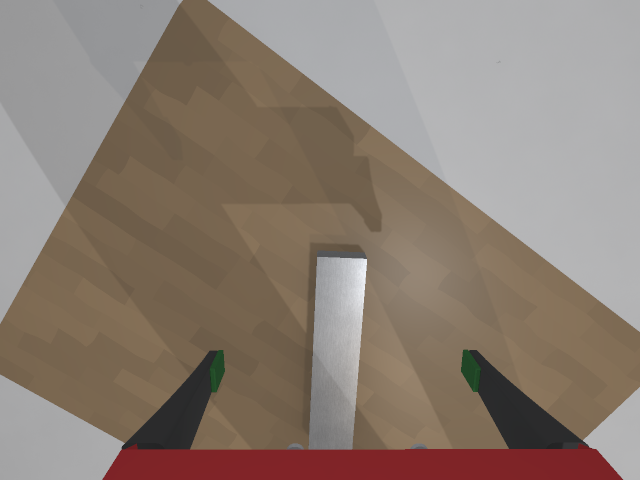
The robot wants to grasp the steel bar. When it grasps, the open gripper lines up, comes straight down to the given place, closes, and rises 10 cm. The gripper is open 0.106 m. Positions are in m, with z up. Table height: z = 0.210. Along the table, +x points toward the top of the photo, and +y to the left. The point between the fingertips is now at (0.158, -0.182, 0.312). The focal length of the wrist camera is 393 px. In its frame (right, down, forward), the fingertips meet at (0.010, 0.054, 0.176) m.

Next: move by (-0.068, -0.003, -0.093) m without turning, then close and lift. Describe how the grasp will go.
It's held firmly, and lifts cleanly.

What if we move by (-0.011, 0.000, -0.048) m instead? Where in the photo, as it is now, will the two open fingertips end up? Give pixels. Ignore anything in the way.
(245, 331) and (430, 331)

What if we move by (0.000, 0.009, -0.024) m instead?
(217, 334) and (426, 334)

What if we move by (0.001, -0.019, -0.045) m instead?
(278, 314) and (468, 314)

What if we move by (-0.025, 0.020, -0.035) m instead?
(205, 365) and (397, 365)
